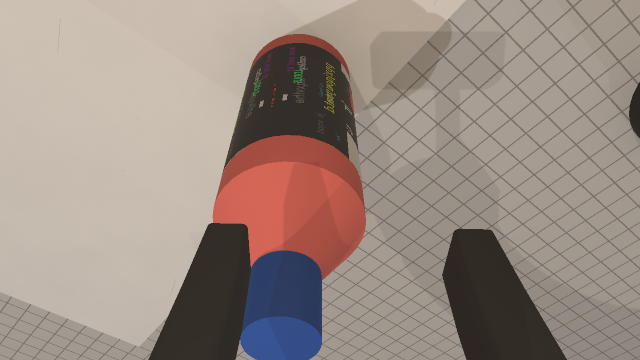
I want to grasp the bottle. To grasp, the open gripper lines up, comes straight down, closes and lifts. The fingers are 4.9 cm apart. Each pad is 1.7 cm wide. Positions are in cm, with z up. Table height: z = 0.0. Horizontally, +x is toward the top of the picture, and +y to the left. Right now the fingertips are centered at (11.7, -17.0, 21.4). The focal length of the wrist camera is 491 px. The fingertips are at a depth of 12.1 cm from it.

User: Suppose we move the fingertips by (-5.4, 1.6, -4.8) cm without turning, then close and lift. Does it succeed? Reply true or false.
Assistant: true

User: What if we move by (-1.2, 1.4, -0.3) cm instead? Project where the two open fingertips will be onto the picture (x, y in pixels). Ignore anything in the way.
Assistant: (200, 274) and (384, 277)

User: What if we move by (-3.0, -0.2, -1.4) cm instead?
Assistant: (269, 286) and (429, 289)

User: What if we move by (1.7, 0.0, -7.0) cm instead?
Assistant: (268, 67) and (412, 71)

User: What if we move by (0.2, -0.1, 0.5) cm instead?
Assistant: (248, 259) and (454, 264)

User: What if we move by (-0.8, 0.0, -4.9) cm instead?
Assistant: (268, 161) and (413, 165)

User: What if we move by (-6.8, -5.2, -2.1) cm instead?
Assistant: (416, 341) and (549, 343)

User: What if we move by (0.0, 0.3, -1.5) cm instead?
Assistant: (246, 211) and (426, 215)
